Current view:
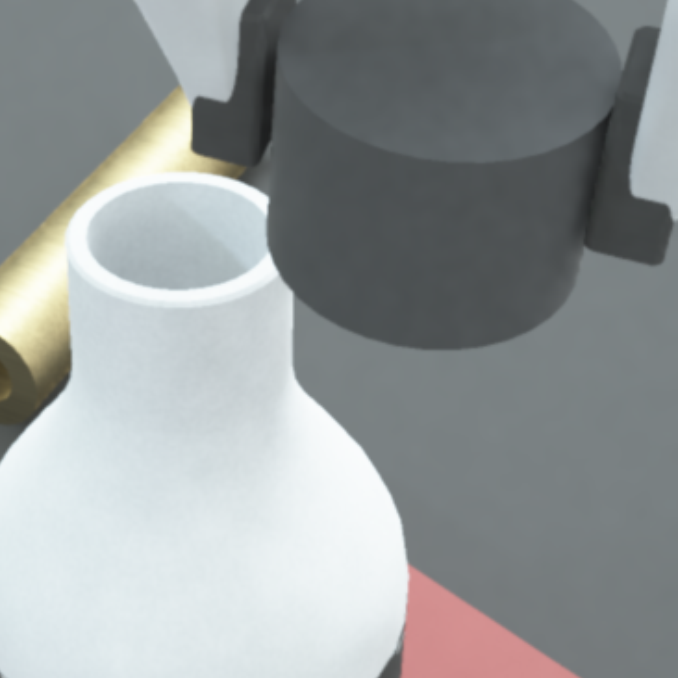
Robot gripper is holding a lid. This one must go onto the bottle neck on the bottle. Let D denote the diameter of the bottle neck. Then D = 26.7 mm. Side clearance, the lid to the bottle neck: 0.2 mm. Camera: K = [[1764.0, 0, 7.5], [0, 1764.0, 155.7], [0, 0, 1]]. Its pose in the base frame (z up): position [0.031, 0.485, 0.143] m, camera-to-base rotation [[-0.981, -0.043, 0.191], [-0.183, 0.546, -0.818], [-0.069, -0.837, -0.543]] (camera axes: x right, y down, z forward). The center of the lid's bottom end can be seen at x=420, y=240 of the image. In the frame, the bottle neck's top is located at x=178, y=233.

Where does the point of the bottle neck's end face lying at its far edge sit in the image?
x=185, y=172
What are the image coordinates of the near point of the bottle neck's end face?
x=171, y=300
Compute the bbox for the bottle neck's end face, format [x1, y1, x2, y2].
[70, 173, 289, 300]
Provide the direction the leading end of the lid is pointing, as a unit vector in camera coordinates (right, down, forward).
[0.05, 0.76, 0.64]
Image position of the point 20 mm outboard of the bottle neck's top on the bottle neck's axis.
x=175, y=86
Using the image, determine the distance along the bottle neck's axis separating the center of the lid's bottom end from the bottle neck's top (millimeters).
16 mm
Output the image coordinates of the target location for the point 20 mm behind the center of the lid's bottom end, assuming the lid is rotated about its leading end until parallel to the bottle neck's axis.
x=433, y=67
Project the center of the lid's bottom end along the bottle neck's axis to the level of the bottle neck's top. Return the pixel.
x=411, y=362
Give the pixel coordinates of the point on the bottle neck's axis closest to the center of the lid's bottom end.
x=176, y=119
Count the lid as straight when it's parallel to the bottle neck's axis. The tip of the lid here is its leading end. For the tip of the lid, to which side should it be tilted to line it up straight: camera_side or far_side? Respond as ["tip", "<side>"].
["tip", "camera_side"]
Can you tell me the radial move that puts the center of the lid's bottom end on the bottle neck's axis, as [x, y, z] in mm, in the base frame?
[26.5, -20.8, 0.0]
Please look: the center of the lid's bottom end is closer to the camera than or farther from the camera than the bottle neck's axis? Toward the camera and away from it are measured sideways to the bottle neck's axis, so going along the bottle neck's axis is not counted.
Closer
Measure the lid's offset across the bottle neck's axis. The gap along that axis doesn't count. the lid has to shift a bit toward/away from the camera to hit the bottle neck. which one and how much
away, 22 mm
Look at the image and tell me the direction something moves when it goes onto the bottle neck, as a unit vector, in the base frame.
[0.00, 0.00, -1.00]
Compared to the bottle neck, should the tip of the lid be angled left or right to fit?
Right.
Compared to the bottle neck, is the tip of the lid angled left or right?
Left.
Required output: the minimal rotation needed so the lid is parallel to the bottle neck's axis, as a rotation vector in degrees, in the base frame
[7, 3, 0]
